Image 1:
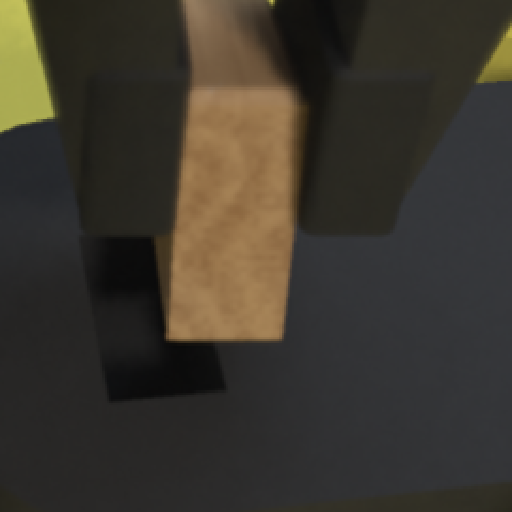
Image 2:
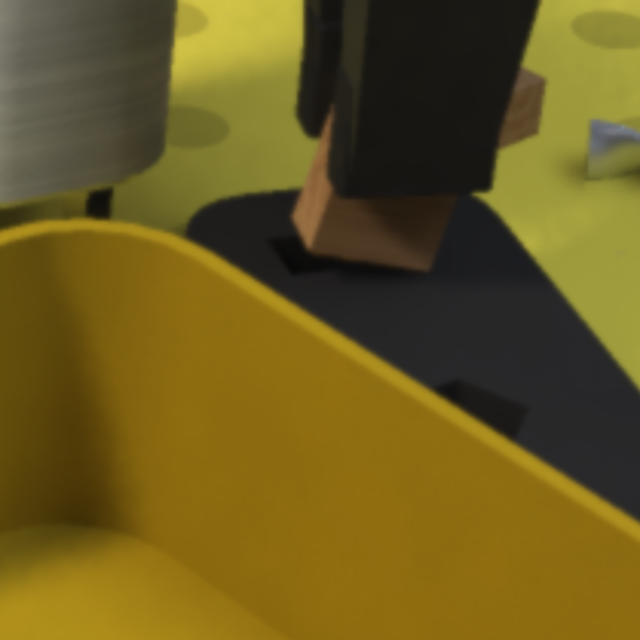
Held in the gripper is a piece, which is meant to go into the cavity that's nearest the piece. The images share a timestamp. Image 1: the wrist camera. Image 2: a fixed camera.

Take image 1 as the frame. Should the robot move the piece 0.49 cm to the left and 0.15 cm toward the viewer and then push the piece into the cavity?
Not yet. Swing the piece's upper end 2 degrees to the right and 13 degrees toward the viewer, pivoting on its lower end. Roll it 7 degrees anticlockwise, as seen from its upper end. Then make that move, and slide it straight in.
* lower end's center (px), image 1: (211, 280)
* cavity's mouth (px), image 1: (148, 308)
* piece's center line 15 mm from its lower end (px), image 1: (223, 126)
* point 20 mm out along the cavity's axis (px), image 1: (163, 141)
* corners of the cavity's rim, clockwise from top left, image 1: (78, 235), (183, 225), (227, 390), (108, 402)
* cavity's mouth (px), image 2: (341, 250)
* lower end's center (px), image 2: (358, 249)
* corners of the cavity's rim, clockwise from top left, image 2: (265, 239), (390, 225), (417, 261), (291, 275)
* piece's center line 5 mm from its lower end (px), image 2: (371, 215)
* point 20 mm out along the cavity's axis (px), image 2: (357, 112)
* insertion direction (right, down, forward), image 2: [-0.05, 0.78, 0.62]
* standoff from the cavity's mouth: 0.30 cm
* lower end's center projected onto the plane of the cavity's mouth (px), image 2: (356, 269)
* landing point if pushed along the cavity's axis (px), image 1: (207, 302)
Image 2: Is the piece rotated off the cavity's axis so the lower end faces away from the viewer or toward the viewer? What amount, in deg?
4 degrees toward
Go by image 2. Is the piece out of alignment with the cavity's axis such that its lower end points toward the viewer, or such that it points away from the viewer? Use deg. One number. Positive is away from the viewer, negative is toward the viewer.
-4
